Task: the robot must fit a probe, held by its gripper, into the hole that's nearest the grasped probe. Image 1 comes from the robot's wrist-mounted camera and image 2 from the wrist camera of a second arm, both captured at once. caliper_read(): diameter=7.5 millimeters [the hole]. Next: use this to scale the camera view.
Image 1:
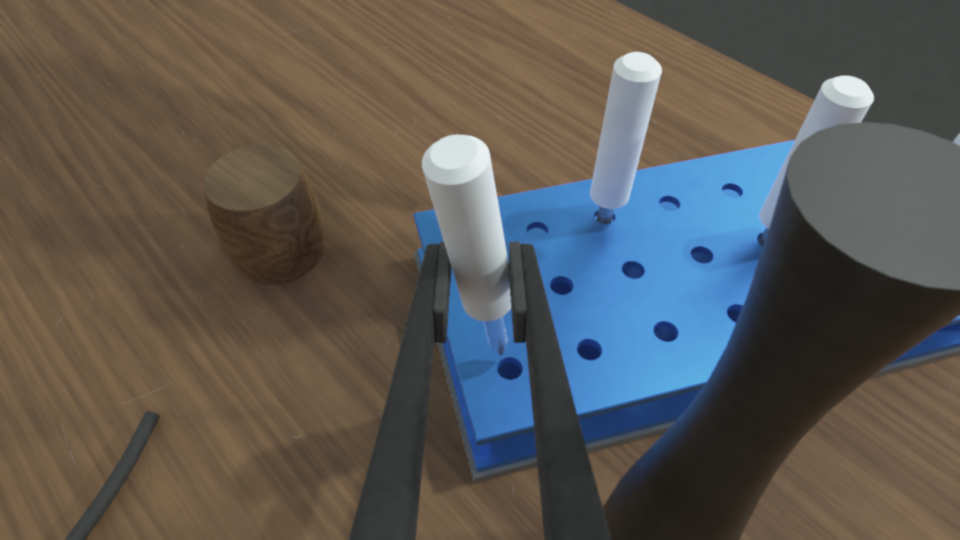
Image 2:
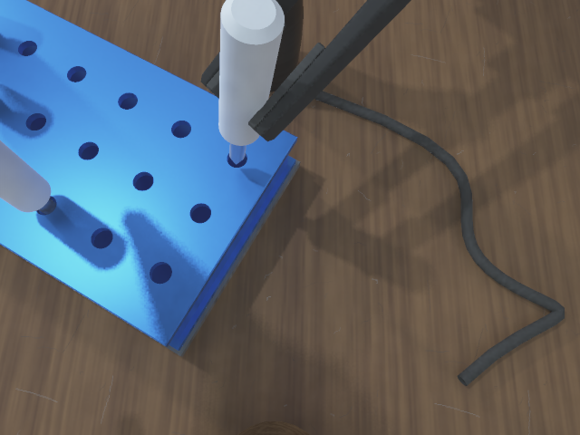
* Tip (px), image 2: (236, 163)
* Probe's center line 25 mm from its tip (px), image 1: (490, 308)
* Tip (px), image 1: (501, 354)
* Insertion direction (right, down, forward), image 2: [-0.01, 0.34, 0.94]
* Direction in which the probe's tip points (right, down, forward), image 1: [0.14, 0.57, 0.81]
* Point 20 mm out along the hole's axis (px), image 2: (231, 131)

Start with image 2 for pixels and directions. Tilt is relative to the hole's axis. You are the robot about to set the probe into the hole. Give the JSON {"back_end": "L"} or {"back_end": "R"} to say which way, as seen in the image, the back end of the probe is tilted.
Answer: {"back_end": "R"}

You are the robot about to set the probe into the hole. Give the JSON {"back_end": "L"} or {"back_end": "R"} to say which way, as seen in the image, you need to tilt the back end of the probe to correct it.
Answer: {"back_end": "L"}
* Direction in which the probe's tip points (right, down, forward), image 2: [-0.14, 0.28, 0.95]

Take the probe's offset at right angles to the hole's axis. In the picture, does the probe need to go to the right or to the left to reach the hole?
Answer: It needs to go to the right.

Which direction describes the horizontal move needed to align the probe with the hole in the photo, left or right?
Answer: Right
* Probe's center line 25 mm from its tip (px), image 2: (239, 132)

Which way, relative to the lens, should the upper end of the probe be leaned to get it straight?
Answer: Away from the lens

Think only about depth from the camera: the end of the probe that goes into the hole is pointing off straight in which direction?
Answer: Away from the camera
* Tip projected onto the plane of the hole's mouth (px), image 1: (500, 360)
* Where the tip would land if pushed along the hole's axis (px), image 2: (236, 167)

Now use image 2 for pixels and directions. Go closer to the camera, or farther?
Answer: Farther.

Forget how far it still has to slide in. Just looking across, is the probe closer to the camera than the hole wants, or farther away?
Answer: closer
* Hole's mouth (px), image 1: (509, 368)
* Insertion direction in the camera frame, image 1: [0.00, 0.62, 0.78]
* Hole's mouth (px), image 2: (237, 158)

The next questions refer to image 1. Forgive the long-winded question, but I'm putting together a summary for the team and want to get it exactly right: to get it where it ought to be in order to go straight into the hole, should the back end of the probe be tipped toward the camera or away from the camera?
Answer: Away

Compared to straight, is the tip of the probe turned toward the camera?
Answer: No
